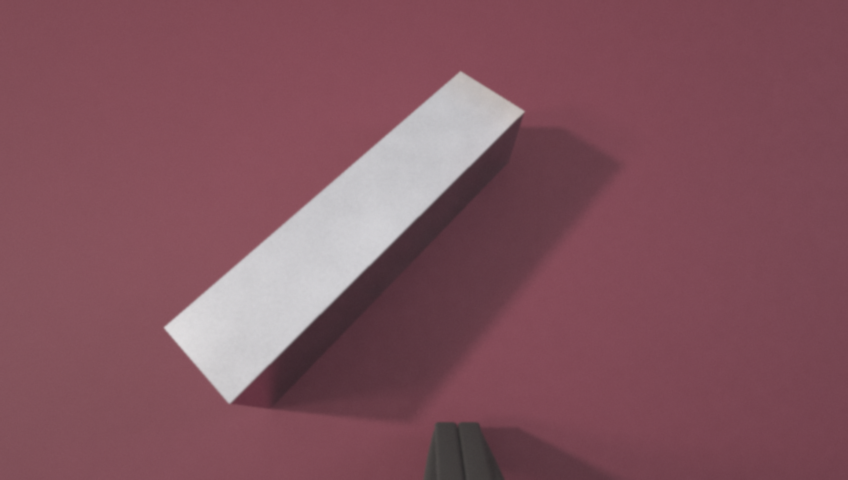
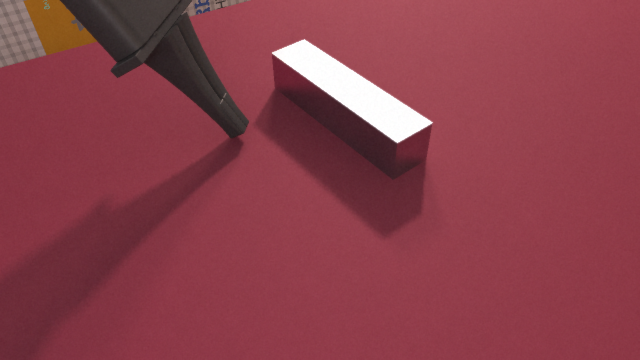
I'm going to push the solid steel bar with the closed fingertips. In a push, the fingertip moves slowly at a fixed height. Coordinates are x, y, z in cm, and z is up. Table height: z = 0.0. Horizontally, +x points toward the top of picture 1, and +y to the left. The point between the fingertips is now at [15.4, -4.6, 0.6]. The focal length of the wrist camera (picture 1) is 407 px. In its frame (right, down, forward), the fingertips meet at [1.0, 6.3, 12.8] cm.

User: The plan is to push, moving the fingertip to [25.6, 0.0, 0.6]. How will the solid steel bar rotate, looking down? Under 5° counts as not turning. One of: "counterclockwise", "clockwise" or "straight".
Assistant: clockwise
